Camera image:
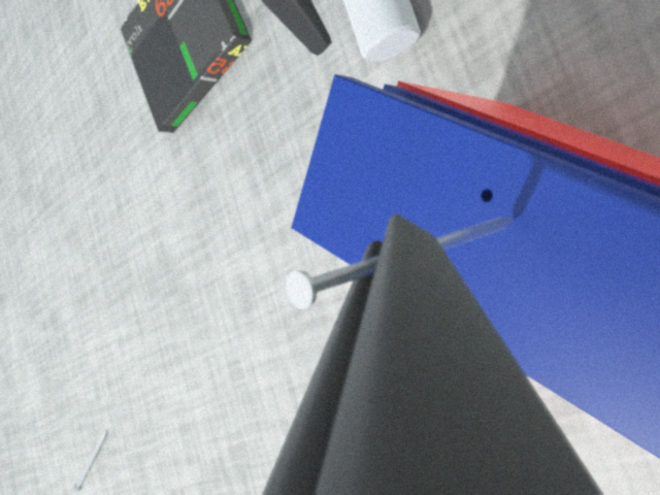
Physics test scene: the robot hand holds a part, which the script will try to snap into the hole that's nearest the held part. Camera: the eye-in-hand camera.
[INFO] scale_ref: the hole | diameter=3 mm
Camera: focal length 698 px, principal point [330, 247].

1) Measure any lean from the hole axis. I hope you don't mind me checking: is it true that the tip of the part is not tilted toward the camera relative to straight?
No
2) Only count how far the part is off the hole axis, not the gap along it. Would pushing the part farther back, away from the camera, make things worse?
No
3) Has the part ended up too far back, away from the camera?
No
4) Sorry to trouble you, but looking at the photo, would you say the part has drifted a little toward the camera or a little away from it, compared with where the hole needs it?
toward
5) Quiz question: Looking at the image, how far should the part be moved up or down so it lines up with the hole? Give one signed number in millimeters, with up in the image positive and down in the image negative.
+5.1 mm
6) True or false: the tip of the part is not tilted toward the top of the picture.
False
